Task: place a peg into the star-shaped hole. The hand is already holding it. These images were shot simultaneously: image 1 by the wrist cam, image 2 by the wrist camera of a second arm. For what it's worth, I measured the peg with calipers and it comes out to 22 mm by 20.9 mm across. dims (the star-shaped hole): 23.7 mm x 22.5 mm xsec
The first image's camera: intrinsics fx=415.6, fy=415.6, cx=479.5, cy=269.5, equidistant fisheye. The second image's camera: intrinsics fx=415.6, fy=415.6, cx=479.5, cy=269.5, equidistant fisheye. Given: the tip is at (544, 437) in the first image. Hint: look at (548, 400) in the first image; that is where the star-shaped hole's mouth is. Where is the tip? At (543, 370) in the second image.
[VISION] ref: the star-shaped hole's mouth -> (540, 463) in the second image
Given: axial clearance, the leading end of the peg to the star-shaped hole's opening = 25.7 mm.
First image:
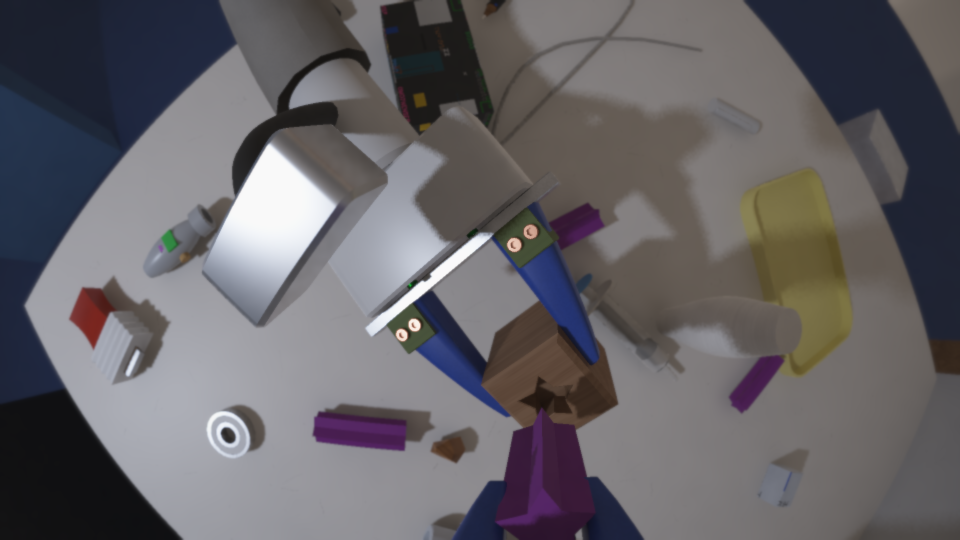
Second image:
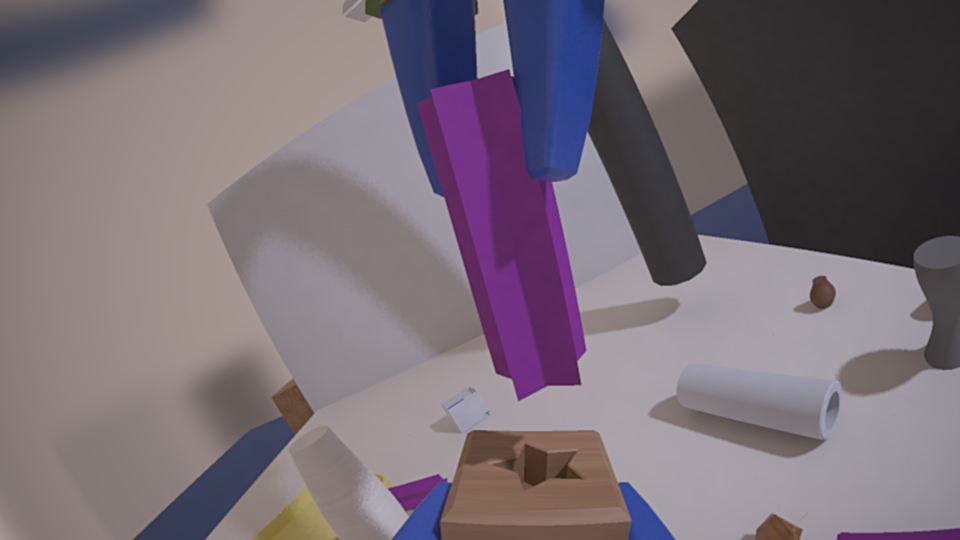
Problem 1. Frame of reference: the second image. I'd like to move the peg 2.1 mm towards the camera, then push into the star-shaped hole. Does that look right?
No. That move goes the wrong way. Tilt the peg's rear end 12° right and 15° away from the camera, pivoting on its tip. Roll it 14° counterclockwise, as seen from its rear end. Shift the peg 2.1 mm away from the camera. Then guide it straight in.
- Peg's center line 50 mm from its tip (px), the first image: (546, 505)
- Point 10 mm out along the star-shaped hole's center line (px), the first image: (548, 415)
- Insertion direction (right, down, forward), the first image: [0.15, -0.29, 0.94]
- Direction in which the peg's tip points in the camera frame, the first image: [0.14, 0.04, 0.99]
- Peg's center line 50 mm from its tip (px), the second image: (487, 146)
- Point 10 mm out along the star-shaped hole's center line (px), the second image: (541, 428)
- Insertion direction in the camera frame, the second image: [0.01, 1.00, 0.07]
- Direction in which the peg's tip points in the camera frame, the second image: [0.26, 0.92, 0.29]
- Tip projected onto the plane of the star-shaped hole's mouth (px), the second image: (540, 468)
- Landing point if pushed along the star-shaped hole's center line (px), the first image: (545, 397)
